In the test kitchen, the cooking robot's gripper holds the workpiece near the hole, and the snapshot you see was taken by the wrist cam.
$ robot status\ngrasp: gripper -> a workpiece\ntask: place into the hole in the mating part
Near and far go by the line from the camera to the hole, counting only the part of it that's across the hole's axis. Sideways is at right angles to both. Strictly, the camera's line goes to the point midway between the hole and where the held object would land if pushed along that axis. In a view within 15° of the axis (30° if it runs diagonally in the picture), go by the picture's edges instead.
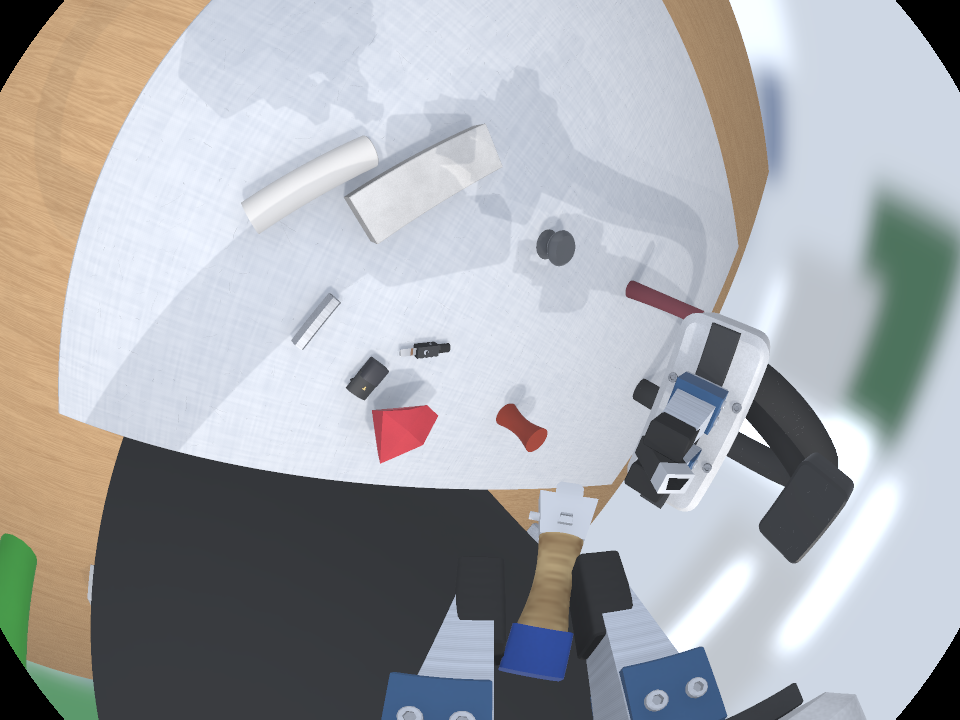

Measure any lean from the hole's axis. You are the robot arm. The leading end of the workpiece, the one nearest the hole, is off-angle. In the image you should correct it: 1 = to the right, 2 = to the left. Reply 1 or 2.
2
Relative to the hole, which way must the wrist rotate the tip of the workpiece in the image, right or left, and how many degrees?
Left, 19 degrees
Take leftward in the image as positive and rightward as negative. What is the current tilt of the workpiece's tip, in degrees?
-19°
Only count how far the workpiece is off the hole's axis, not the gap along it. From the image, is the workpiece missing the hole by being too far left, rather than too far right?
Yes
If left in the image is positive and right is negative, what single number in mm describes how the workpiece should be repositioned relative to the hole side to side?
-31.2 mm
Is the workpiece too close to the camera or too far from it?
Too close
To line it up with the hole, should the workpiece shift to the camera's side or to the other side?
the other side
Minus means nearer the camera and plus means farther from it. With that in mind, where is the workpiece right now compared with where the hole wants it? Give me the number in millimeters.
-25.3 mm
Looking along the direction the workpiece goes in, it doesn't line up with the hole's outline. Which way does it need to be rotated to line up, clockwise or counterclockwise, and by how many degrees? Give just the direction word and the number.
clockwise 9
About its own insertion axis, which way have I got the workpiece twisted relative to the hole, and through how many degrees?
Counterclockwise, through 9 degrees.
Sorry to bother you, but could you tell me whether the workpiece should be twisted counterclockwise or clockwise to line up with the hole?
Clockwise
